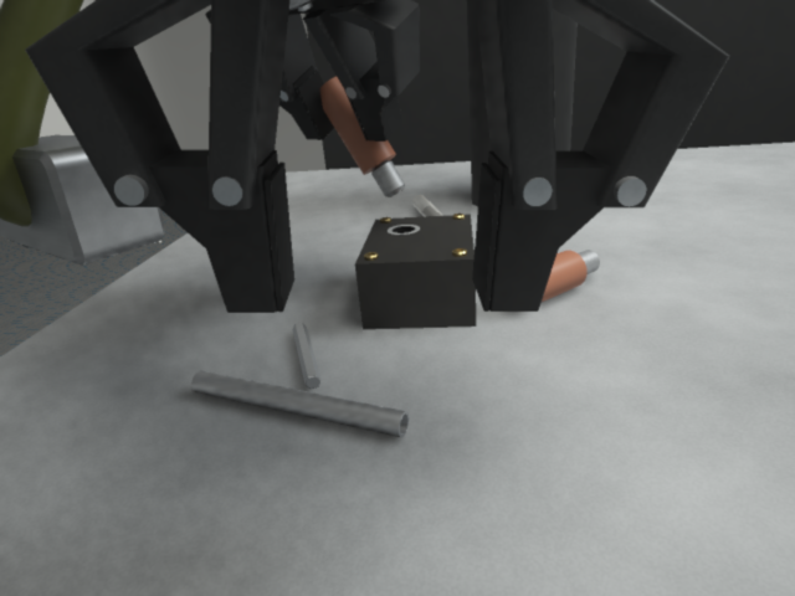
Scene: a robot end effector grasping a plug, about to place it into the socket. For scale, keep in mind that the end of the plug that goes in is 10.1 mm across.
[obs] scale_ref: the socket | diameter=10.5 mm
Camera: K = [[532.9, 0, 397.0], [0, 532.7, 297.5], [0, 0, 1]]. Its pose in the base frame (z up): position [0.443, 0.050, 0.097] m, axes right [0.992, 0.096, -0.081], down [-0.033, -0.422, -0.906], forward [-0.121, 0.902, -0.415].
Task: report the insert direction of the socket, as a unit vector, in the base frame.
[0.00, 0.00, -1.00]
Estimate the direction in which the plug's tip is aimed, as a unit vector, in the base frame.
[0.48, -0.21, -0.85]
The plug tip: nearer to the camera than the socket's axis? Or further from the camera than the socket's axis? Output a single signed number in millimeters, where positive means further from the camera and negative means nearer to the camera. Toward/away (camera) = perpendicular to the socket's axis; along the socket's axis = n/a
+2.2
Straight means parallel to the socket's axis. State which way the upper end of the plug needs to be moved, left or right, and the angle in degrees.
Right, 27 degrees
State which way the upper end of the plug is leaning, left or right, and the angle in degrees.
Left, 27 degrees
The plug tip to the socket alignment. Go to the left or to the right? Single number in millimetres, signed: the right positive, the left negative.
+1.6
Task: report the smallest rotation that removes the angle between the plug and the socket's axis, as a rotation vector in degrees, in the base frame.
[12, 29, 0]
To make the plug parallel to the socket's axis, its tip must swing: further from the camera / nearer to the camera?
further
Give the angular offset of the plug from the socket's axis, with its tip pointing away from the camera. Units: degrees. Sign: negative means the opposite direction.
-17
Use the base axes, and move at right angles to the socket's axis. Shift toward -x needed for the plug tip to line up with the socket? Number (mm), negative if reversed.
-1.8
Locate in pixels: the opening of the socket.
x=403, y=229
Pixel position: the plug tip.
x=397, y=193
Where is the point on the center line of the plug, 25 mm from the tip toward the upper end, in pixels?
x=365, y=141
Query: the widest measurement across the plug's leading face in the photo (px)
17 px
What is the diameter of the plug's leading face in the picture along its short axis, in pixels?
1 px
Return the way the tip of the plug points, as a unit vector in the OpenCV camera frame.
[0.52, 0.84, 0.11]
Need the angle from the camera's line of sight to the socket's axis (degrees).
73 degrees
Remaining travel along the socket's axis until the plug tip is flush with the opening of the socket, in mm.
15.6 mm
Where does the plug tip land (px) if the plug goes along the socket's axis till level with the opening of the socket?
x=399, y=228
